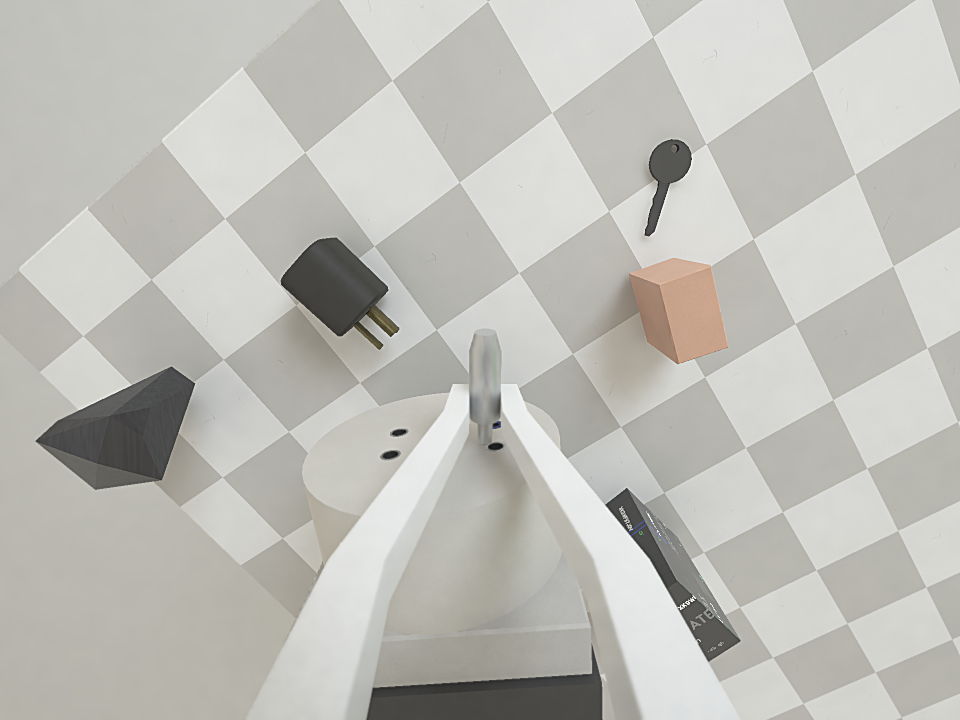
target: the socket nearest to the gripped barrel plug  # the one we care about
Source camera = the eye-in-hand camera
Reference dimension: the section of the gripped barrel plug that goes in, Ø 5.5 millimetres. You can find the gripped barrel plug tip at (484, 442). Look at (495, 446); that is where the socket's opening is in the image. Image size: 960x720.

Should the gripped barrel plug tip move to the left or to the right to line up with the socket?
Right

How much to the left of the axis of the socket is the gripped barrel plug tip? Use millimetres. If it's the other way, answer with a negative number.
3.9

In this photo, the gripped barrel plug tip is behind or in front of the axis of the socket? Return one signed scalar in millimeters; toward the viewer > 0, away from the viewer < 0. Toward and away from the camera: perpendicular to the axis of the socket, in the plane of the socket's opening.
-0.3

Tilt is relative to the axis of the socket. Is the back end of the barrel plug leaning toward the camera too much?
Yes

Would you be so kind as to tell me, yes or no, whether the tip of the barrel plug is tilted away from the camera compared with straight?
Yes

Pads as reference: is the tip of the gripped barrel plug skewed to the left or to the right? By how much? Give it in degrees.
0°

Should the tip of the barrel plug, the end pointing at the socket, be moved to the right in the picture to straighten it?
Yes
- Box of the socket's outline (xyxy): [487, 442, 503, 450]
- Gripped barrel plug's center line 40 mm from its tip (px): (485, 342)
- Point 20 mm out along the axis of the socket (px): (491, 397)
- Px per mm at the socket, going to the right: 2.7
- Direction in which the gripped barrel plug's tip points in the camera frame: [0.00, 0.92, 0.39]
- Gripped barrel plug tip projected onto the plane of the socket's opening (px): (485, 447)
